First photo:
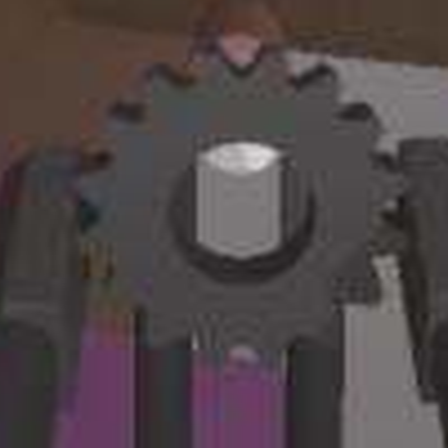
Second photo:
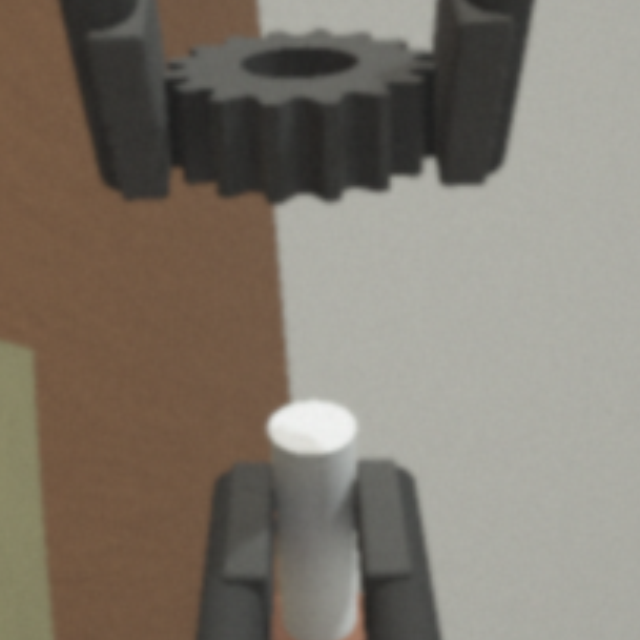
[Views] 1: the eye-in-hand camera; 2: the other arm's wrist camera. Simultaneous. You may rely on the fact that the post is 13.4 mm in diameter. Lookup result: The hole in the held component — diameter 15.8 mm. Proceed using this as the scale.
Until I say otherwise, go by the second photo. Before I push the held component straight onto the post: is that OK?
Yes. It's lined up and straight, so slide it straight on.

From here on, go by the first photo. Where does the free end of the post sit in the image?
(240, 129)

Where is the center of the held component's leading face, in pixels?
(241, 191)

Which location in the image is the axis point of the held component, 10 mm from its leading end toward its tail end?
(242, 210)

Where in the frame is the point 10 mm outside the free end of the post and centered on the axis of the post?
(240, 140)

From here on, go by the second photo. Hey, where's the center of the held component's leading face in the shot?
(302, 151)

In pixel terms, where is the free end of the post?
(312, 427)

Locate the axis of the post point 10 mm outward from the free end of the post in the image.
(310, 374)

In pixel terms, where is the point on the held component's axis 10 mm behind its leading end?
(299, 80)

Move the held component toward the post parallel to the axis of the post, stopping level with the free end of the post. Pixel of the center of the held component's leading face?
(312, 427)

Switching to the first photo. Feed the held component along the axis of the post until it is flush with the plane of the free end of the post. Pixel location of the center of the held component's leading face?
(240, 129)
